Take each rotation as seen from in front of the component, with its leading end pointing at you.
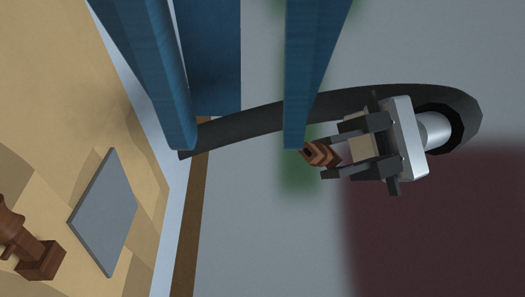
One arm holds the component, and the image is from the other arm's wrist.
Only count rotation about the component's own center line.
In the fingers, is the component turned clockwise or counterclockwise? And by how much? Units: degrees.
29.5° counterclockwise
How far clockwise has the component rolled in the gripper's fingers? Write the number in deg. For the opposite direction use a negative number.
-29.5
